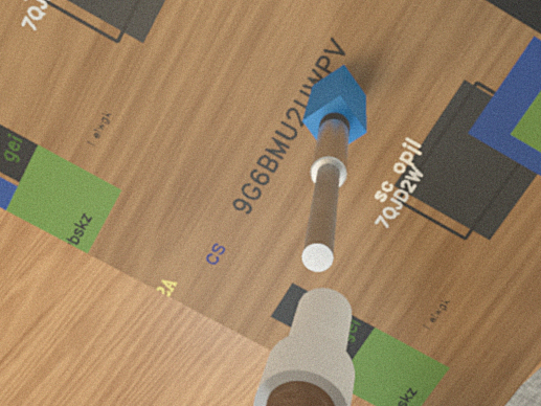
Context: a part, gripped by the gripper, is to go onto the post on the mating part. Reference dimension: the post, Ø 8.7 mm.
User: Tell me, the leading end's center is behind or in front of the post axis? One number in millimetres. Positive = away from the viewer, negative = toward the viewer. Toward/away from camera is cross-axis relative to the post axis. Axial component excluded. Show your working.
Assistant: Leading end at [324, 311], post at [317, 257]
Gap along the axis ≈ 27.5 mm
Pushed straight on, it lands at [330, 255]
Its miss has a component of 3.2 px toward the viewer
Scale that way ≈ 3.22 px/mm
Offset = 3.2 / 3.22 = 1.0 mm
So: -1.0

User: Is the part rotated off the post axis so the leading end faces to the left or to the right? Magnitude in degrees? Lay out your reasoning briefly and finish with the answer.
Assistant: Leading end at [324, 311]
30 mm back along its center line: [304, 398]
If it were straight, that would be at [316, 397]
The difference has a component of 12.6 px to the left
At about 5.06 px/mm, that's 12.6 / 5.06 = 2.5 mm
Its back end leans asin(2.5 / 30) = 5° that way, so its leading end points to the right
So: Right, 5°

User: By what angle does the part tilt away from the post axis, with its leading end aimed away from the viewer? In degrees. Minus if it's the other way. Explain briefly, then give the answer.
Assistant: Leading end at [324, 311]
30 mm back along its center line: [304, 398]
If it were straight, that would be at [316, 397]
The difference has a component of 2.5 px away from the viewer
At about 4.29 px/mm, that's 2.5 / 4.29 = 0.6 mm
Its back end leans asin(0.6 / 30) = 1° that way, so its leading end points toward the viewer
So: -1
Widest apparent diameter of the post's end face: 31 px
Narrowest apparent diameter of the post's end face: 28 px
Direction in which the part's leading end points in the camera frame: [0.12, -0.27, 0.95]
